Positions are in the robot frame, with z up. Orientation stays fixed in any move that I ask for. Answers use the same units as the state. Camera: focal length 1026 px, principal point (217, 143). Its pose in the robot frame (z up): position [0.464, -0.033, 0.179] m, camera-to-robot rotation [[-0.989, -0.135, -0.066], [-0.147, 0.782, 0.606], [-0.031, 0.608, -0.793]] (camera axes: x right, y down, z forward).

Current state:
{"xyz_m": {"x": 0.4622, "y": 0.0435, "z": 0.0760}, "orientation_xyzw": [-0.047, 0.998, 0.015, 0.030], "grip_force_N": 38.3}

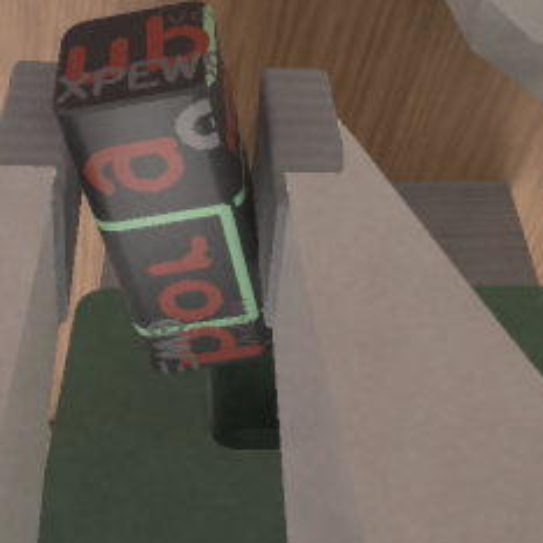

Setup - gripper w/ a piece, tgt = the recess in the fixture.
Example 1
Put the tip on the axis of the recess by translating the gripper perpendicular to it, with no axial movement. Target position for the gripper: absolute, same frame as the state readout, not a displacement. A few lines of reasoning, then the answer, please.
Now at {"x": 0.4622, "y": 0.0435, "z": 0.0760}
Move by {"x": -0.0085, "y": -0.0016, "z": -0.0044}
x: 0.4622 - 0.0085 = 0.4537
y: 0.0435 - 0.0016 = 0.0419
z: 0.0760 - 0.0044 = 0.0716
Answer: {"x": 0.4537, "y": 0.0419, "z": 0.0716}
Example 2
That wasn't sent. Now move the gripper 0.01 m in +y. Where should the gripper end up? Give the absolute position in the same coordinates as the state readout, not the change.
{"x": 0.4622, "y": 0.0535, "z": 0.0760}
